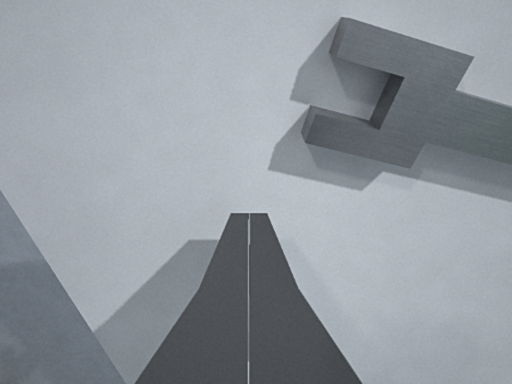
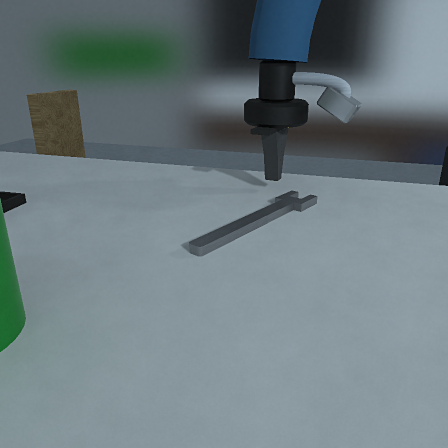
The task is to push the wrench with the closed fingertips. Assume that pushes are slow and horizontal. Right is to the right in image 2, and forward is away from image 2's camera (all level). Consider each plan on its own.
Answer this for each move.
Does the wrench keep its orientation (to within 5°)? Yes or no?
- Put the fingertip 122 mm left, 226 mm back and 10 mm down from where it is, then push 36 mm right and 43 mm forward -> Yes
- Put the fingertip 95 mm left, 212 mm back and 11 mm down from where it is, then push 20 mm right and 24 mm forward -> Yes
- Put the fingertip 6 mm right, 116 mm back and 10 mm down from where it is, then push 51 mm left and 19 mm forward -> No
